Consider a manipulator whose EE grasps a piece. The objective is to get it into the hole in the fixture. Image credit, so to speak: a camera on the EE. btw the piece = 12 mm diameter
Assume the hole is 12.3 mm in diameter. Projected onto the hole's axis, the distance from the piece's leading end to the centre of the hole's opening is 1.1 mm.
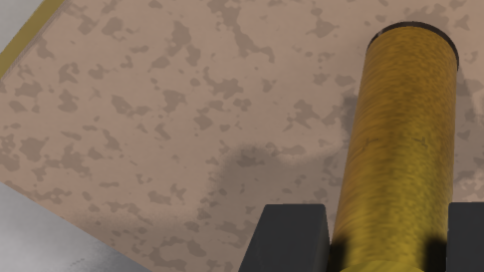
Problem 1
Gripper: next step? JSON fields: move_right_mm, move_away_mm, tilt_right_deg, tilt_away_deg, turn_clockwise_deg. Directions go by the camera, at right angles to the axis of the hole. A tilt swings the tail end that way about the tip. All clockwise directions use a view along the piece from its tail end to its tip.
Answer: {"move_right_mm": 0.1, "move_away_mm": 0.0, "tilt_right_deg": 0, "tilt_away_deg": 0, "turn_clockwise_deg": 0}
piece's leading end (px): (410, 65)
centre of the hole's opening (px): (412, 61)
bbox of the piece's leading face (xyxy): [364, 26, 456, 102]
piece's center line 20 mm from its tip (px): (399, 168)
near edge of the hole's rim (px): (416, 21)
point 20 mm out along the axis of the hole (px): (401, 162)
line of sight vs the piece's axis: 35 degrees
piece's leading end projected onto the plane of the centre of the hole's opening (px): (411, 61)
